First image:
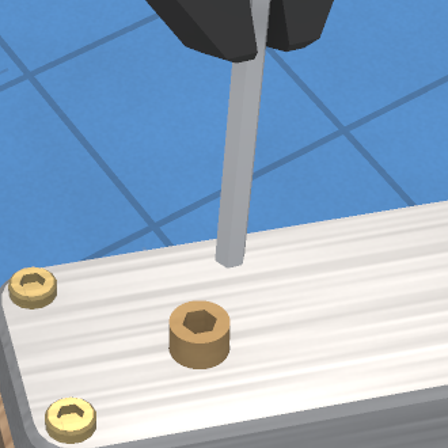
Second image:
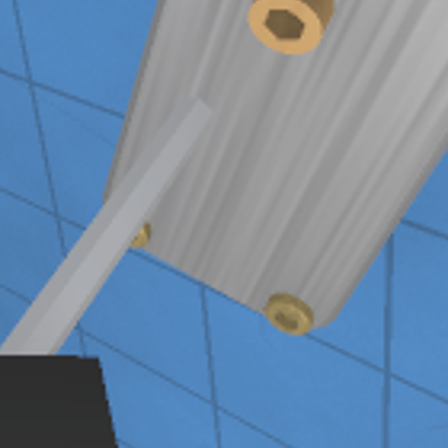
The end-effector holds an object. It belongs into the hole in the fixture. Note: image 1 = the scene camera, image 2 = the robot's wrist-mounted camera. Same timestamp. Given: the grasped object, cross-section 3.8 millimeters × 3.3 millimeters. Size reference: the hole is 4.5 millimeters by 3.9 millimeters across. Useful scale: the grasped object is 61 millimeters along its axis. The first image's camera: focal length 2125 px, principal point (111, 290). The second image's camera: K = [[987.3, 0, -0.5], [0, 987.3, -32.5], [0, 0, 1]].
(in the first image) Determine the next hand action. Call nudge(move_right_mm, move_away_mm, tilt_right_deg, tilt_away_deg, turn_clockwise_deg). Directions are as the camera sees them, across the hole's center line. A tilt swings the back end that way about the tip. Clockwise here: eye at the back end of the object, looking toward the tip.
nudge(-3.5, 2.7, -3, 4, 6)
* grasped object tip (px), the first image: (229, 258)
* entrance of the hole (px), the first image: (199, 321)
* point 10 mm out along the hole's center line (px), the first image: (200, 263)
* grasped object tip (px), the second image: (198, 110)
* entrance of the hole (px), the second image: (284, 24)
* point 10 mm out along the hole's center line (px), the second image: (252, 85)
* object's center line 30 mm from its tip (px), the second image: (27, 351)
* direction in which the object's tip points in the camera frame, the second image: [0.57, -0.54, 0.62]
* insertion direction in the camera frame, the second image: [0.50, -0.55, 0.67]
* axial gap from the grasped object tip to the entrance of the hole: 13.5 mm
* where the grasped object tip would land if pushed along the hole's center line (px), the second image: (245, 27)
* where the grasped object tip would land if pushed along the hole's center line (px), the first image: (227, 337)

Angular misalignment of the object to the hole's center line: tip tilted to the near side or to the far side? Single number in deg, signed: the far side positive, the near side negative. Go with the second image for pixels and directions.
-2

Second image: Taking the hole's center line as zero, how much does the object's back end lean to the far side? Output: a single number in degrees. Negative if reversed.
+2

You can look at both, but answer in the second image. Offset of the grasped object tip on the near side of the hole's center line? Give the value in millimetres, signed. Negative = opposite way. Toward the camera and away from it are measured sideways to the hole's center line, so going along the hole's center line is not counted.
-2.9

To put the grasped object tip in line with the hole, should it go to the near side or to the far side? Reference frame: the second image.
near side
